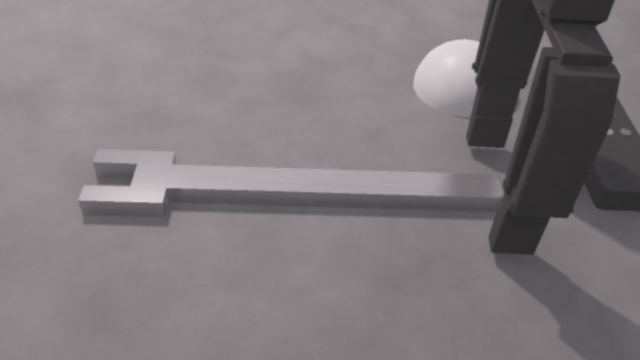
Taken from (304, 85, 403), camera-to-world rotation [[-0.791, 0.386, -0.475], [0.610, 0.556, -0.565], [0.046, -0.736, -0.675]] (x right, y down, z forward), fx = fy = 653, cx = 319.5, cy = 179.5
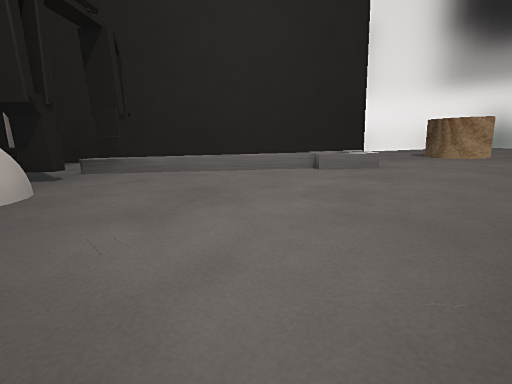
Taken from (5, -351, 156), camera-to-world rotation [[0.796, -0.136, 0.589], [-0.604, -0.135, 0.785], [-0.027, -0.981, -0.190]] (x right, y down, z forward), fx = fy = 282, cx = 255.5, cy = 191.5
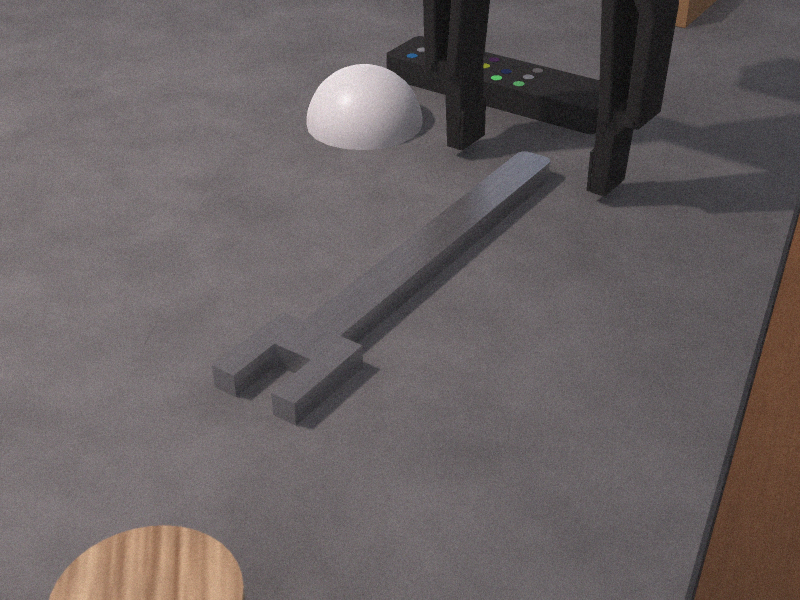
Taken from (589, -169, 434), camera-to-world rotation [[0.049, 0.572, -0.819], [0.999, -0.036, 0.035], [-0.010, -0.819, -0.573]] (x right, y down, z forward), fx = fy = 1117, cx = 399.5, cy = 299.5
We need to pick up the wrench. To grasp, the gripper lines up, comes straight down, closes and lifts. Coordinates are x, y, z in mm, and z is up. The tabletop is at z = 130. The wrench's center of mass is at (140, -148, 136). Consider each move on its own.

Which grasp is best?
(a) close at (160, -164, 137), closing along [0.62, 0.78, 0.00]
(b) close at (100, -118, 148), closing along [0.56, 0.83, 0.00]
(a)
